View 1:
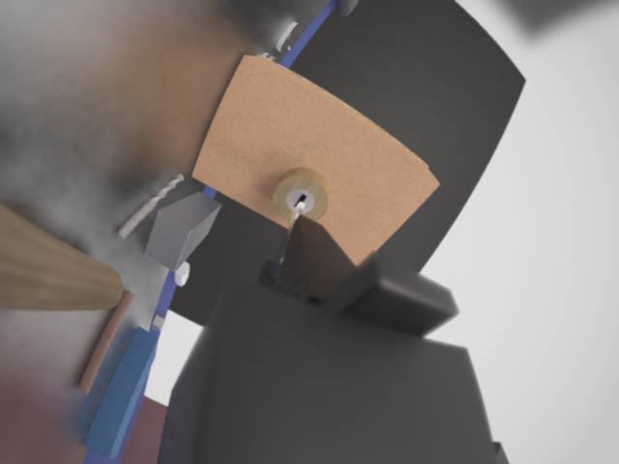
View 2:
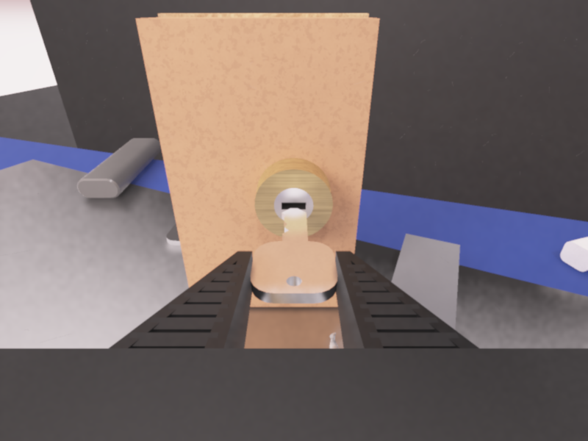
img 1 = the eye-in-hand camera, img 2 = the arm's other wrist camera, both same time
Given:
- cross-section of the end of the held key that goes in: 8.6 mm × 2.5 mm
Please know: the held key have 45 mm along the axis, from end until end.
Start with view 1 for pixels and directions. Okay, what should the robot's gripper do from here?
It's lined up and straight, so guide it straight in.
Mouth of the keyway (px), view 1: (300, 201)
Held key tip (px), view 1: (299, 206)
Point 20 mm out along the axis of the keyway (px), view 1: (295, 223)
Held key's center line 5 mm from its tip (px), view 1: (298, 211)
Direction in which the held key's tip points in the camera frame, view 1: [0.08, -0.59, 0.81]
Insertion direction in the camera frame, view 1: [0.08, -0.59, 0.80]
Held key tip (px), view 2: (293, 211)
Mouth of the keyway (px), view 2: (293, 205)
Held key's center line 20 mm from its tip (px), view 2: (293, 242)
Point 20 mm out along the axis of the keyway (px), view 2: (293, 235)
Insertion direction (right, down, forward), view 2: [0.00, -0.51, 0.86]
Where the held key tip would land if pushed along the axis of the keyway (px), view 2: (293, 205)
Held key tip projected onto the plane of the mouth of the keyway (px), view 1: (300, 201)
